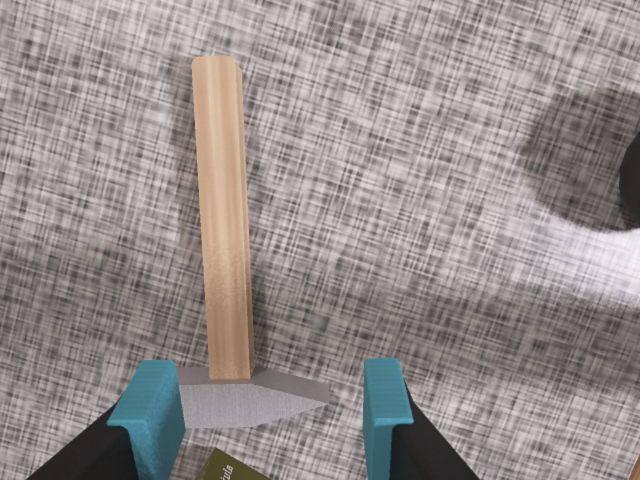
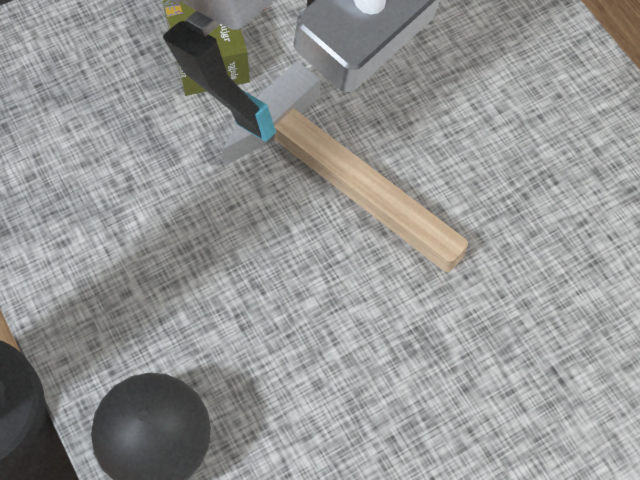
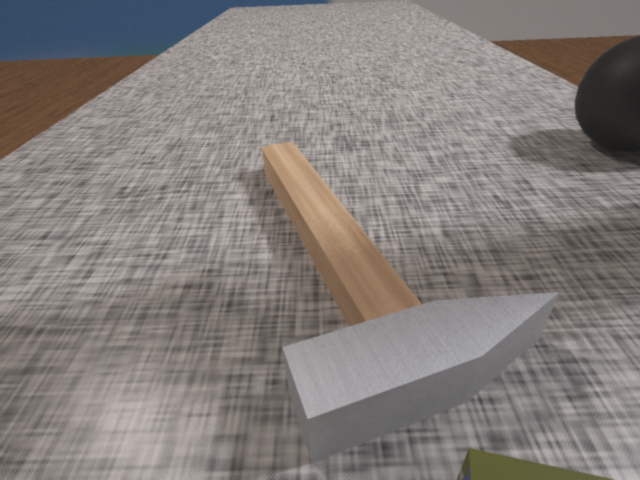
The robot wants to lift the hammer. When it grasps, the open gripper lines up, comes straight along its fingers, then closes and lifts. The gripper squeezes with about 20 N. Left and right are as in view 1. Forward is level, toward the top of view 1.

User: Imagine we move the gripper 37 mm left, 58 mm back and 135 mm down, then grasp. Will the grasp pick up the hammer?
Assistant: No.

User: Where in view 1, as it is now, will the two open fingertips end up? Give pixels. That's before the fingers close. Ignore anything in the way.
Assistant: (190, 385) and (280, 384)

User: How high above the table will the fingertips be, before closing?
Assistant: -8 mm

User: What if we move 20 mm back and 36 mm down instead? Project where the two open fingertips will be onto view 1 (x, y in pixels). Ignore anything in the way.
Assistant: (212, 402) and (354, 401)

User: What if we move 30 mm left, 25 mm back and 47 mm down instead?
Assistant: (142, 402) and (276, 401)
